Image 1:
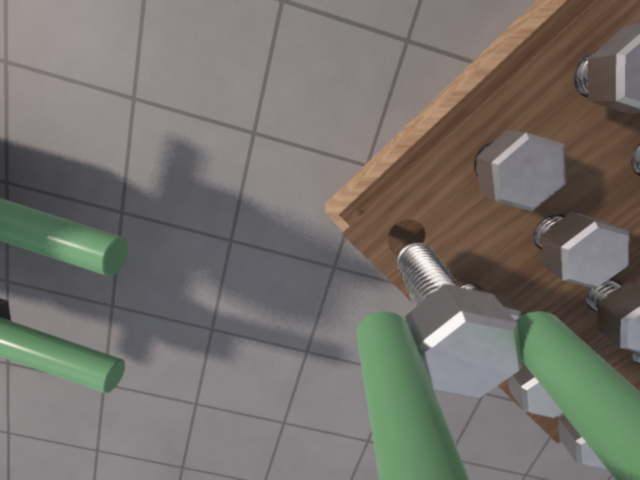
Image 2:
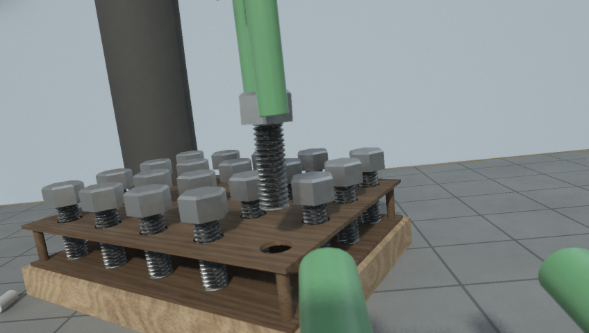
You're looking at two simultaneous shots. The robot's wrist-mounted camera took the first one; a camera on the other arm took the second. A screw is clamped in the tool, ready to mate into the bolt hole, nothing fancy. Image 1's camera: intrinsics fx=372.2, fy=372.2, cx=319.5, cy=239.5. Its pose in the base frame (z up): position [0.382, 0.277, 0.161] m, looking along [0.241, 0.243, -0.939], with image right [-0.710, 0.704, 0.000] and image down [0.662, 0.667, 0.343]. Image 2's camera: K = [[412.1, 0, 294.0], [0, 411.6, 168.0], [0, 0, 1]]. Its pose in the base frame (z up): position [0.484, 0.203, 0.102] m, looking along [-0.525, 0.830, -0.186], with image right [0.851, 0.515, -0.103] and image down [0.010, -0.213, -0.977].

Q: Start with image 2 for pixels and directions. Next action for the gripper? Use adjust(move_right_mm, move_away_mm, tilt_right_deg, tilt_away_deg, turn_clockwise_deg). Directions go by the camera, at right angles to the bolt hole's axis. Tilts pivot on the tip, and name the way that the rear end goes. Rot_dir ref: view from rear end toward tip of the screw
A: adjust(-1.1, 0.7, -2, 0, 0)
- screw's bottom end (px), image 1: [416, 260]
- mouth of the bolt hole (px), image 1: [407, 238]
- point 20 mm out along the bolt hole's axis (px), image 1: [422, 261]
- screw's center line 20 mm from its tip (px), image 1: [435, 294]
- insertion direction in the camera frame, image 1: [0.00, -0.34, 0.94]
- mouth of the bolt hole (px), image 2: [276, 246]
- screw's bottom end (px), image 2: [274, 207]
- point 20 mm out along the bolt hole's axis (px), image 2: [270, 198]
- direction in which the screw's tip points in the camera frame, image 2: [0.07, 0.98, 0.18]
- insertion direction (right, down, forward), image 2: [0.10, 0.98, 0.19]
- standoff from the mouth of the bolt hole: 16 mm
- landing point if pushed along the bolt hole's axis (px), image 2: [279, 247]
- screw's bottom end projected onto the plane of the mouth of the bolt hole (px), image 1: [404, 241]
